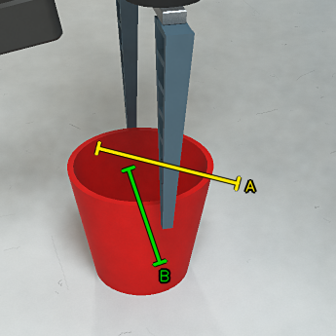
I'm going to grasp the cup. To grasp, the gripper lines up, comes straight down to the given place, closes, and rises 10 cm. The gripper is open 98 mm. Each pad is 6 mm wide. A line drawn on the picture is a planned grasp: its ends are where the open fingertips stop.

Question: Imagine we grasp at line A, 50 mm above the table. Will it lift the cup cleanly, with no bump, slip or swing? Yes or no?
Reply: No
